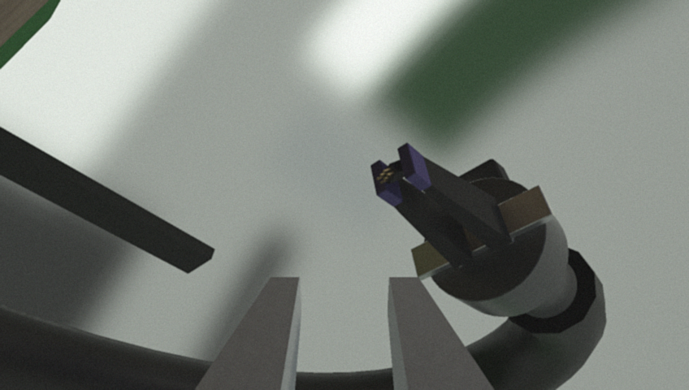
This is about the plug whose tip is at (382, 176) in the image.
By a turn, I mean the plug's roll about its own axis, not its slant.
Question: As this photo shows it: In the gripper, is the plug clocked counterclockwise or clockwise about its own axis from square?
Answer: counterclockwise
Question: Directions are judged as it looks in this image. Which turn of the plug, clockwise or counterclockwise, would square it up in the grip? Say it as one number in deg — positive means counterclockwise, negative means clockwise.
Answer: -18
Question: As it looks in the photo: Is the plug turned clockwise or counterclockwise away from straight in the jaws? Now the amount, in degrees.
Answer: counterclockwise, 18°
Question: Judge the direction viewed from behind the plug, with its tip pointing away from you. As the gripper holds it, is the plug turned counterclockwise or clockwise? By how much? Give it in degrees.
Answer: clockwise, 18°
